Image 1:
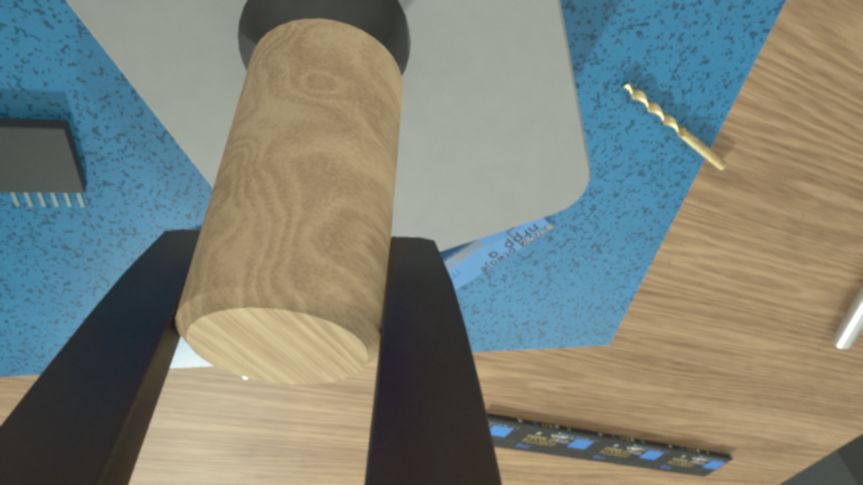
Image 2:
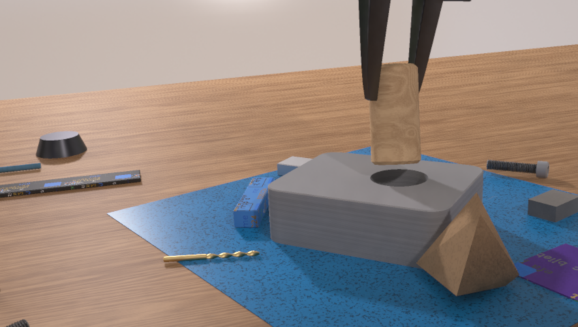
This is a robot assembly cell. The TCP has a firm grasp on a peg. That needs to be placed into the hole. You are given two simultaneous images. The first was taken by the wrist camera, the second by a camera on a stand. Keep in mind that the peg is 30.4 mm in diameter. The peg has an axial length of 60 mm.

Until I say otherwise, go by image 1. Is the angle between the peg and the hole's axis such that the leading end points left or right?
right
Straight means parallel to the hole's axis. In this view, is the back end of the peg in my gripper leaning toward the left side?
Yes
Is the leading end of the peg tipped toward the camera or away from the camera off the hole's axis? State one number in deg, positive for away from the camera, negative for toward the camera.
-11
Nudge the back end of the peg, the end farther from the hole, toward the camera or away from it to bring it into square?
Toward the camera
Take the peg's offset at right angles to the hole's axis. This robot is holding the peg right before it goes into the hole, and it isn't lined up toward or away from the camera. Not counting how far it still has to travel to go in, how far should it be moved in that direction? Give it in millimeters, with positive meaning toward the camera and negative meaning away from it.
+2.2 mm
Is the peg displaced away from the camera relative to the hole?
Yes
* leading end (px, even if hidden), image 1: (328, 76)
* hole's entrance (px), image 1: (326, 46)
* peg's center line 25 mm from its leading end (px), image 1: (311, 170)
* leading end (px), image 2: (396, 163)
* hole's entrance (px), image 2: (399, 177)
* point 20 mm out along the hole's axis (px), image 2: (398, 146)
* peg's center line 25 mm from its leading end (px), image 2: (394, 123)
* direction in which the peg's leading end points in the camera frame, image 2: [0.04, 1.00, 0.03]
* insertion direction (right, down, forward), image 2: [0.05, 0.96, 0.28]
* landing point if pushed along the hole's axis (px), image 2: (396, 176)
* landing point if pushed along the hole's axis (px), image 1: (327, 56)
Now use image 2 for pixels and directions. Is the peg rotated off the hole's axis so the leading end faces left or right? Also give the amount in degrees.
2 degrees right
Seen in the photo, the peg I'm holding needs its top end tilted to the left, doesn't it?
No
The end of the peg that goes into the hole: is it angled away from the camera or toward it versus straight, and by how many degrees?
Toward the camera, 14°
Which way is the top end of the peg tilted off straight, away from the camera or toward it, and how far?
Away from the camera, 14 degrees
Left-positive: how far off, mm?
1.7 mm
